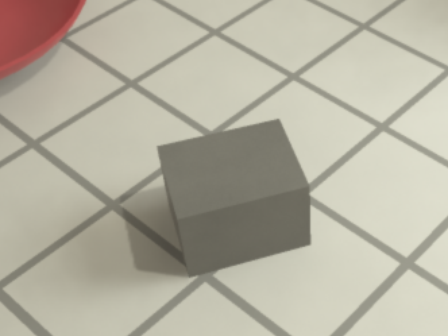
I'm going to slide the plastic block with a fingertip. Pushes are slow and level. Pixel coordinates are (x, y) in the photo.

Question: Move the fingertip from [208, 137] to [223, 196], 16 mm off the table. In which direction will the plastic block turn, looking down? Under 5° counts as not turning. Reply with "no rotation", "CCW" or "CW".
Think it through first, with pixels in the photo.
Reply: In the photo, it goes mostly down.
The center of mass is at [235, 196].
The push's line passes left of the center of mass.
Pushing down, left of the center of mass, turns it counterclockwise.
Answer: CCW
